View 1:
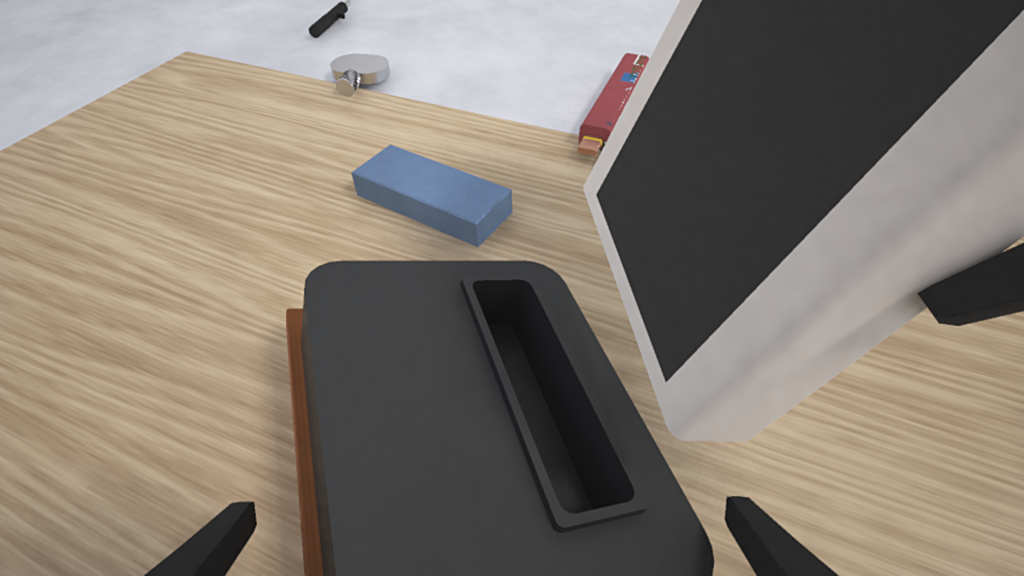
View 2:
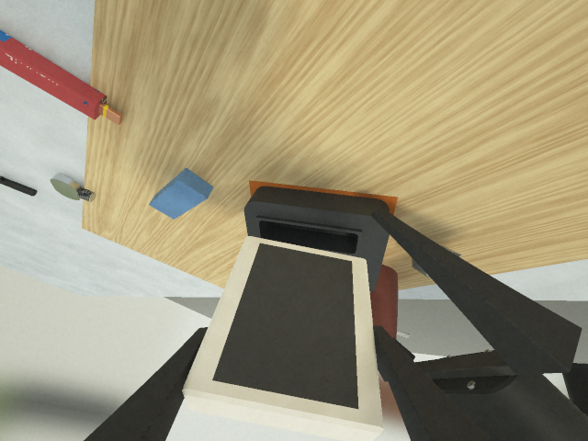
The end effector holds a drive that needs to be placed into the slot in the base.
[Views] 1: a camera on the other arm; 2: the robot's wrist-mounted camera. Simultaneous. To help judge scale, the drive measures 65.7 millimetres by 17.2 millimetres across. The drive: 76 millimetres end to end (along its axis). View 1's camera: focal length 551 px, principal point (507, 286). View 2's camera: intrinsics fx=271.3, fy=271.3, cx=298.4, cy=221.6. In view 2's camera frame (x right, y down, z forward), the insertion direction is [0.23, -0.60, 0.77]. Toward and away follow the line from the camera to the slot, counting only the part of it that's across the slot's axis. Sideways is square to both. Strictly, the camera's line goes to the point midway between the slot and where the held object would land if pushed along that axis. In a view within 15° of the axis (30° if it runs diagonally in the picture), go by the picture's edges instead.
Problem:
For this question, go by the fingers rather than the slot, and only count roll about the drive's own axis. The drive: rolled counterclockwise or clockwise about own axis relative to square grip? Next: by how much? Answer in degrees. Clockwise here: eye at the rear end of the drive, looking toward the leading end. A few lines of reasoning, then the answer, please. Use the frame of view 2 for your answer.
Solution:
Across its leading end, its midline runs from (248, 245) to (360, 267)
Square in the fingers, that would run from (248, 251) to (362, 261)
So it's rolled about 9° clockwise
So: clockwise, 9°

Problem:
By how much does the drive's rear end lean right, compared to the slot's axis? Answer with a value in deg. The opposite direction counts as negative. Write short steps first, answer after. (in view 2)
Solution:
Leading end at (304, 256)
50 mm back along its center line: (291, 344)
If it were straight, that would be at (278, 341)
The difference has a component of 12.9 px right
At about 2.46 px/mm, that's 12.9 / 2.46 = 5.2 mm
Its rear end leans asin(5.2 / 50) = 6° that way, so its leading end points left
So: 6

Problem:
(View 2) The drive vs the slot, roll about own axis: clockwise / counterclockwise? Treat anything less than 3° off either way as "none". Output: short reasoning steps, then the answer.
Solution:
Across its leading end, its midline runs from (248, 245) to (360, 267)
Matched to the slot, that would run from (248, 252) to (362, 261)
So it's rolled about 9° clockwise
So: clockwise

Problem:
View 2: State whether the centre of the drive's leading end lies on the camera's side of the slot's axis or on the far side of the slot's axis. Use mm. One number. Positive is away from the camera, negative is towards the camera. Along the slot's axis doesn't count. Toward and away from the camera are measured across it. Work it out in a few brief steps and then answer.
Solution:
View 2: leading end at (304, 256), slot at (306, 237)
View 1: leading end at (651, 295), slot at (543, 374)
Let g be the gap along the axis, d the offset away from view 2's camera, and s the offset to the right in view 2
s ≈ 1.9 mm
In view 2 it looks 10.6 mm out along the axis: 0.67 g + 0.74 d - 0.01 s = 10.6
In view 1 it looks 24.8 mm out along the axis: 0.69 g - 0.36 d - 0.62 s = 24.8
Solving: g = 30.7 mm, d = -13.4 mm
So: -13.4
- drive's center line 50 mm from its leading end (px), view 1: (821, 73)
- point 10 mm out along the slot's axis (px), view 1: (557, 347)
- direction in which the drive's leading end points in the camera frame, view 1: [-0.30, 0.65, 0.70]
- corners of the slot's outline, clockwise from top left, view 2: (258, 220), (358, 234), (355, 254), (260, 240)
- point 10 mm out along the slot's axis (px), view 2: (303, 247)
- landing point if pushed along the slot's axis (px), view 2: (314, 223)
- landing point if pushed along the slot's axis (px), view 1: (595, 385)
